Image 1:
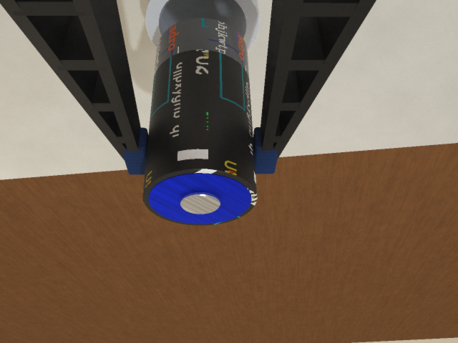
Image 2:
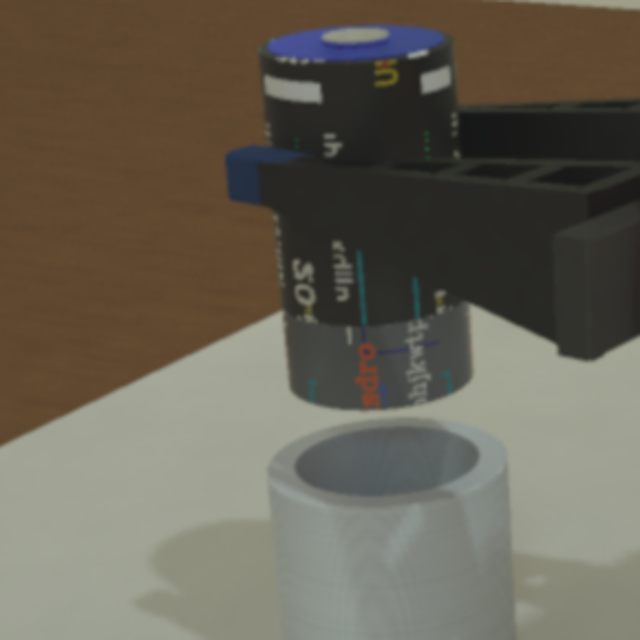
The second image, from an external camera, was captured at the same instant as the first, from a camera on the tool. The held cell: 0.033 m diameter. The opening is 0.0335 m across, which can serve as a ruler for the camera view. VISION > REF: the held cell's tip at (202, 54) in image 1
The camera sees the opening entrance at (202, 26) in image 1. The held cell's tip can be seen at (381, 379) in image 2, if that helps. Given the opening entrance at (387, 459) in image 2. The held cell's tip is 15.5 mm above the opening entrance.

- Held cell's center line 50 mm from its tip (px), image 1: (200, 169)
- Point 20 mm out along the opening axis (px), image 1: (202, 63)
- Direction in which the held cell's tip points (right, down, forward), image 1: [-0.03, -0.84, 0.54]
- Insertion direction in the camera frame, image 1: [-0.02, -0.83, 0.55]
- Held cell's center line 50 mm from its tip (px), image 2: (361, 105)
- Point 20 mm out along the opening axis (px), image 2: (380, 356)
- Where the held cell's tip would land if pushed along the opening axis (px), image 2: (387, 459)
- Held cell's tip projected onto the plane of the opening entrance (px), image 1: (202, 26)
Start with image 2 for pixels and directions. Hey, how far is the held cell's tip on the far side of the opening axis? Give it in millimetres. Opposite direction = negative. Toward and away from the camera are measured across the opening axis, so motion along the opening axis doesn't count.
0
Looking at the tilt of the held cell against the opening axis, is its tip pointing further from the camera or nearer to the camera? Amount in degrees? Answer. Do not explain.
Nearer, 0.1 degrees
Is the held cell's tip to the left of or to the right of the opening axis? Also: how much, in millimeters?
0 mm
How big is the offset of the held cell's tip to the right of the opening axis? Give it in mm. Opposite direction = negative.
0
